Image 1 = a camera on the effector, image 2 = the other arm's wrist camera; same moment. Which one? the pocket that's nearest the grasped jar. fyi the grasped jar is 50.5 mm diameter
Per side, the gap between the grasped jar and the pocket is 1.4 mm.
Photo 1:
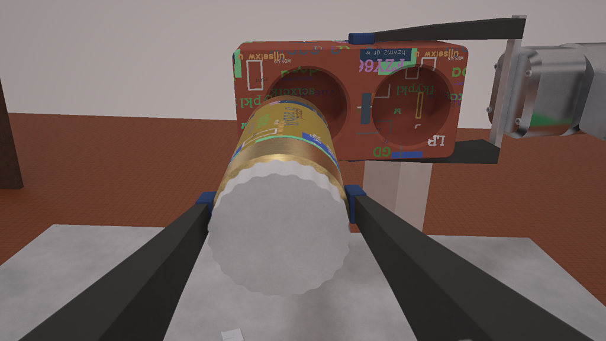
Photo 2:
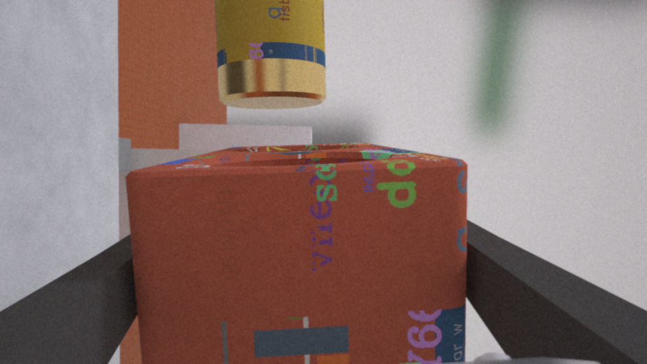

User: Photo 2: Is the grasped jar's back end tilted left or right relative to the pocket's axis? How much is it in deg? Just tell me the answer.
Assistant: 0°
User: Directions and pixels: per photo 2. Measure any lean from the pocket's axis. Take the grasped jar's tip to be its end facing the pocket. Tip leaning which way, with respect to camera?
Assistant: Toward the camera.
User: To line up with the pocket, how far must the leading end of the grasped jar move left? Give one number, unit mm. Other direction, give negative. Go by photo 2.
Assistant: -9.3
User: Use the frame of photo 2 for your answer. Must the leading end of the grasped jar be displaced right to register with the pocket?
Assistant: Yes
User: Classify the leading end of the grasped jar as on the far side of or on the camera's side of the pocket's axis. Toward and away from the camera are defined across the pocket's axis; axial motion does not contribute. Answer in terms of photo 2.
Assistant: Far side
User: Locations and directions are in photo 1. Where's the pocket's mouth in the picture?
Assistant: x=307, y=111
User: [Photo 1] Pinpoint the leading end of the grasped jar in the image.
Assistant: x=287, y=136
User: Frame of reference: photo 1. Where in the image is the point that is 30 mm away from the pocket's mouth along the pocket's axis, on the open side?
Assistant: x=311, y=123
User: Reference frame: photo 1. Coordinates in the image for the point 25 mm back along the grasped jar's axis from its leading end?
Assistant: x=286, y=149
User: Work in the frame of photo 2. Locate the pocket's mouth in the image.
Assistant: x=295, y=148
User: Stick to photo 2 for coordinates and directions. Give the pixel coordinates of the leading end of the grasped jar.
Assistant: x=273, y=103
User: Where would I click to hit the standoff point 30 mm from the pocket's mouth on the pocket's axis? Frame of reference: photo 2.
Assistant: x=293, y=80
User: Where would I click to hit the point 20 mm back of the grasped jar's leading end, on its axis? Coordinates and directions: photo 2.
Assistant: x=272, y=60
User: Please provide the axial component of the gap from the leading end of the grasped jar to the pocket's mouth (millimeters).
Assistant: 20.9
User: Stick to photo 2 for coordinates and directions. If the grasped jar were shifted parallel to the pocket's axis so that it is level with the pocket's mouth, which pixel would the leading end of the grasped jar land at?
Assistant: x=275, y=147
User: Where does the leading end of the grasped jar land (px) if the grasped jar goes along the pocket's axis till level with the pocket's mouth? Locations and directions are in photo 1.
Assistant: x=286, y=126
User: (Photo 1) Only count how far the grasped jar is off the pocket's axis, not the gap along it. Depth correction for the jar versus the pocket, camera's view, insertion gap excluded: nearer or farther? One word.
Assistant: nearer
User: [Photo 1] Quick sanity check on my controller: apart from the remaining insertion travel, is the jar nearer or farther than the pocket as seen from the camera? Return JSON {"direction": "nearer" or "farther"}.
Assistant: {"direction": "farther"}
